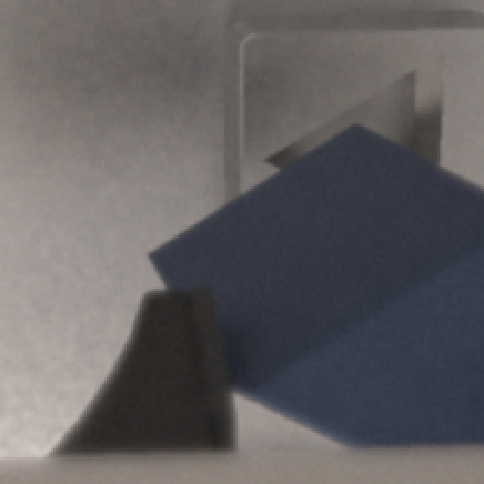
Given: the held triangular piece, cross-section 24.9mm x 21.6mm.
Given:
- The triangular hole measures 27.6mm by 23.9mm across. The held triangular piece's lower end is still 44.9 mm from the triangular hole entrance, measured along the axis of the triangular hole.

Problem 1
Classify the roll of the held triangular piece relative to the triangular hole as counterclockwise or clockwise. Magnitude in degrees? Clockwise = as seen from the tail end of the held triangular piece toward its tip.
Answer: 0 degrees
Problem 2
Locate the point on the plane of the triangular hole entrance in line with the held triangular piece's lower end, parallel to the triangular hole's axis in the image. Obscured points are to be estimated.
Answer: (242, 163)
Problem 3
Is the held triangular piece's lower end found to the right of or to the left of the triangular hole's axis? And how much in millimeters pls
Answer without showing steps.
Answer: Left, 18.7 mm
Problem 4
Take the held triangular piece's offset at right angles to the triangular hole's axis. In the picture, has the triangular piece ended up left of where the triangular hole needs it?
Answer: Yes
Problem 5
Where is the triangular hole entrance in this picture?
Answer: (381, 156)
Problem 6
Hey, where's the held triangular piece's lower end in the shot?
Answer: (282, 244)
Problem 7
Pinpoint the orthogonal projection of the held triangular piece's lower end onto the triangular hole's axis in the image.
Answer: (463, 235)
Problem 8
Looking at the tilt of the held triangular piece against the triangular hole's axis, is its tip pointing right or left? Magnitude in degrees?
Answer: Left, 7 degrees
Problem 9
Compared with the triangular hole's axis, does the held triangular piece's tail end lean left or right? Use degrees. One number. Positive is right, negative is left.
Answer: 7
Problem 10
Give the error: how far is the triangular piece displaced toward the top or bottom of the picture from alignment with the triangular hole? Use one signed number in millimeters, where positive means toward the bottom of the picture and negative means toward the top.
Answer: +0.9 mm
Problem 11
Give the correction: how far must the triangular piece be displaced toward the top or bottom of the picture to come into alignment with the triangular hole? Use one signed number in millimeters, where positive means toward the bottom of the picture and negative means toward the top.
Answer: -0.9 mm
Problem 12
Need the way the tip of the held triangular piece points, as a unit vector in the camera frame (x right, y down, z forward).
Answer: [-0.11, -0.30, 0.95]
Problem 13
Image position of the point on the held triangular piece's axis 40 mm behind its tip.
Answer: (406, 367)
